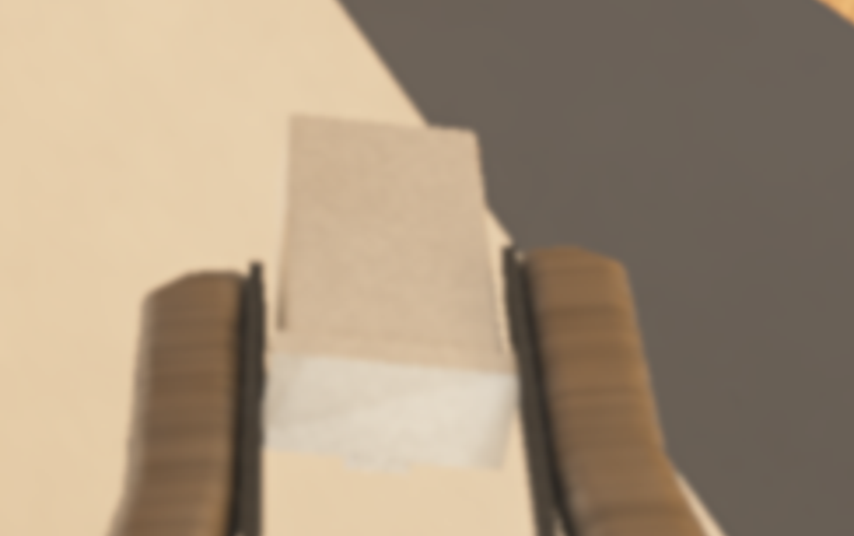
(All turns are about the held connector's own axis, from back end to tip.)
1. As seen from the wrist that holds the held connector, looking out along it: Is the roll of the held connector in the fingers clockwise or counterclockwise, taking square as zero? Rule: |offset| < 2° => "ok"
clockwise
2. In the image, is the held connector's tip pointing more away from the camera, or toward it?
away
